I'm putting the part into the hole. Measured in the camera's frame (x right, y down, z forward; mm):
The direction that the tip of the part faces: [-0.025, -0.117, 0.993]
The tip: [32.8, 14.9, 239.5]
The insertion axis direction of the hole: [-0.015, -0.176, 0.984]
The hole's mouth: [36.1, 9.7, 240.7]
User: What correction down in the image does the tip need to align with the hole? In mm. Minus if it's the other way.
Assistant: -4.8

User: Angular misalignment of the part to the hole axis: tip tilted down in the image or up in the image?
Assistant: Down

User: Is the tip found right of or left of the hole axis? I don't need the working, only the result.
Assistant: Left

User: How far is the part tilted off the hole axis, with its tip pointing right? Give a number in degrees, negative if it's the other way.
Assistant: -1
